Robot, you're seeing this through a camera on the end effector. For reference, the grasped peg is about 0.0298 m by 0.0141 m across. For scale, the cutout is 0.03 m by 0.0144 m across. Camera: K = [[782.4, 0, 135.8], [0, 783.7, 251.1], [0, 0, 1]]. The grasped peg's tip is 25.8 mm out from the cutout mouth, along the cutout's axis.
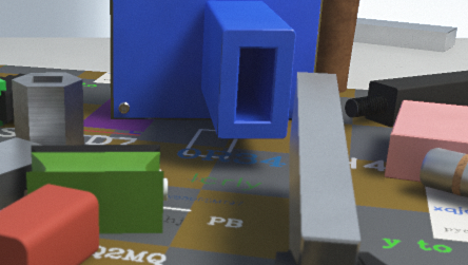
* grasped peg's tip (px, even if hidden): x=311, y=110
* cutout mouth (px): x=255, y=85
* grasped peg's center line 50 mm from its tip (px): x=315, y=167
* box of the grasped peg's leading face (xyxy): [290, 73, 334, 145]
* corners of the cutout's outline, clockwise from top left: x=240, y=48, x=276, y=48, x=270, y=121, x=235, y=121
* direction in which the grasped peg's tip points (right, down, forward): [0.16, -0.53, 0.83]
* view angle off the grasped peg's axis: 22°
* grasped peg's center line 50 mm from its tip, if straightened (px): x=344, y=151
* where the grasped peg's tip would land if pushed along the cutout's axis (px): x=298, y=93
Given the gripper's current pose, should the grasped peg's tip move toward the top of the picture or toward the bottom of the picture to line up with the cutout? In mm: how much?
up, 3.2 mm
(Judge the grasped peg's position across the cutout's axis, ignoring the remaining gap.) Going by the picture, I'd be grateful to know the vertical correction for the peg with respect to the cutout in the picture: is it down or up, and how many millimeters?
Up, 3.2 mm
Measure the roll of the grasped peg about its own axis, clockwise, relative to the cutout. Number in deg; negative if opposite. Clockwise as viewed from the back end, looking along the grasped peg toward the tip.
0
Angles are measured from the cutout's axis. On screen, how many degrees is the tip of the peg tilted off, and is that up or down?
7°, up
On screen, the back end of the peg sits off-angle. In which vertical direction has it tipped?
Down
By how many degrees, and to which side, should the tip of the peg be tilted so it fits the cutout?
10° to the left
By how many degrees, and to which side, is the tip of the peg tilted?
10° to the right
